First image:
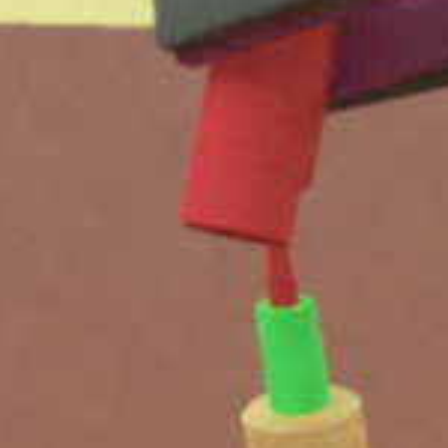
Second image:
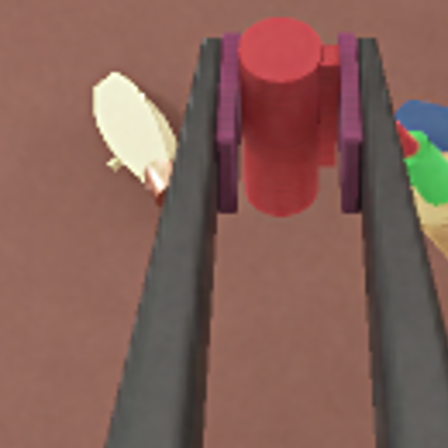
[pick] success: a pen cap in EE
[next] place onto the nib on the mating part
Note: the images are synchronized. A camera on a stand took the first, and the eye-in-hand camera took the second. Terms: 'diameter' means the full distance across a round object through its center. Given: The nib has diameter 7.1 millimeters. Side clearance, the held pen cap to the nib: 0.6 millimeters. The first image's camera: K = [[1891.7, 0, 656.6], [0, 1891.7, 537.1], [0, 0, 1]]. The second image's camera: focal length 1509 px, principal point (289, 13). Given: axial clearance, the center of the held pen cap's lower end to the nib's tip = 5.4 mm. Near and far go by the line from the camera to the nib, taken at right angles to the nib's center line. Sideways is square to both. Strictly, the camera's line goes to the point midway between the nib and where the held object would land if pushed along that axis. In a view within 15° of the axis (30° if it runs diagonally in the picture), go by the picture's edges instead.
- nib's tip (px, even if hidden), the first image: (274, 234)
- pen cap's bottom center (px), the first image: (235, 236)
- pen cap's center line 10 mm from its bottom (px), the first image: (254, 137)
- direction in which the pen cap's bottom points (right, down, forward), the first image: [-0.19, 0.98, 0.04]
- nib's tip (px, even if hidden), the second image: (386, 120)
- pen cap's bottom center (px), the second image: (281, 186)
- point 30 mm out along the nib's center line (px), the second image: (293, 7)
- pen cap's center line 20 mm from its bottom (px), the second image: (280, 103)
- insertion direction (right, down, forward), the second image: [0.47, 0.57, 0.67]
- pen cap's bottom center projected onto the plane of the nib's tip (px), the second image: (298, 204)
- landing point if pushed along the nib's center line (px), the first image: (244, 288)

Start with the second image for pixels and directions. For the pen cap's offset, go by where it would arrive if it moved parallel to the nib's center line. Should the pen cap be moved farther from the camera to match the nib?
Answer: Yes

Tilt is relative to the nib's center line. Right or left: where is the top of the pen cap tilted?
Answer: right

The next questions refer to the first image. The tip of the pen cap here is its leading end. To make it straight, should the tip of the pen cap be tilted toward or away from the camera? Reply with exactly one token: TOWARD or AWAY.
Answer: AWAY

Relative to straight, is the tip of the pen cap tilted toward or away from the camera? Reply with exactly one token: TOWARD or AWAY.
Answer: TOWARD
